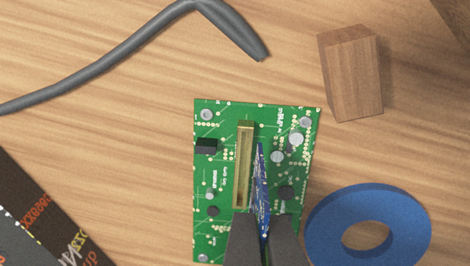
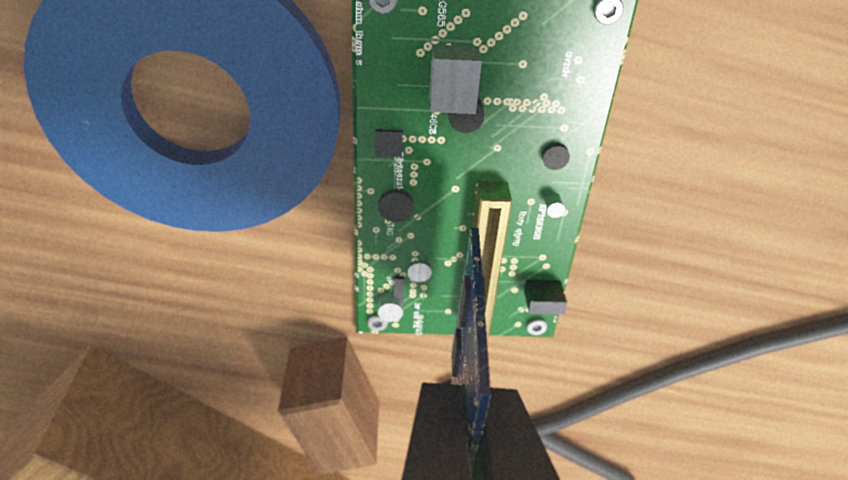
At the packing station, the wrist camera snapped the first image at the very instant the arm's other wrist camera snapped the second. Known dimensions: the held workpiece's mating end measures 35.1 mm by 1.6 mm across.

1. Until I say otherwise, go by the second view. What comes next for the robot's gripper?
Tilt the held workpiece's back end 3 deg right, pivoting on its leading end. Shift the held workpiece 5.0 mm right and 1.2 mm to the far side. Then slide it straight in.
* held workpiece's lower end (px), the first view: (254, 181)
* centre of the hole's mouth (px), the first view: (242, 171)
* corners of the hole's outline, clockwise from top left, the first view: (241, 131), (248, 131), (242, 206), (236, 206)
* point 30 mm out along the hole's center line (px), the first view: (238, 219)
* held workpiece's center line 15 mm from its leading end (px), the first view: (256, 205)
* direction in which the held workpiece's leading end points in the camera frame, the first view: [0.01, -0.45, 0.89]
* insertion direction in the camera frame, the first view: [0.05, -0.45, 0.89]
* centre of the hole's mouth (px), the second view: (485, 275)
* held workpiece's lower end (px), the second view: (464, 293)
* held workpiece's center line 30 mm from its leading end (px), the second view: (468, 409)
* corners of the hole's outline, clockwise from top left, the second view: (488, 207), (502, 208), (482, 333), (471, 333)
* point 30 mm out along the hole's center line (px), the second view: (501, 383)
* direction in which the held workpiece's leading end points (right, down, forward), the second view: [0.02, -0.61, 0.79]
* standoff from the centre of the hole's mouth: 6.3 mm
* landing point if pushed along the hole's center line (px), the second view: (462, 274)
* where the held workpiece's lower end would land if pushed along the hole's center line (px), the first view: (254, 172)
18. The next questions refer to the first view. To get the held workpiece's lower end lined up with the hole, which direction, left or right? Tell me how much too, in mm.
left, 5.1 mm
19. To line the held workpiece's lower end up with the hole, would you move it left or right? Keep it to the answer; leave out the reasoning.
left
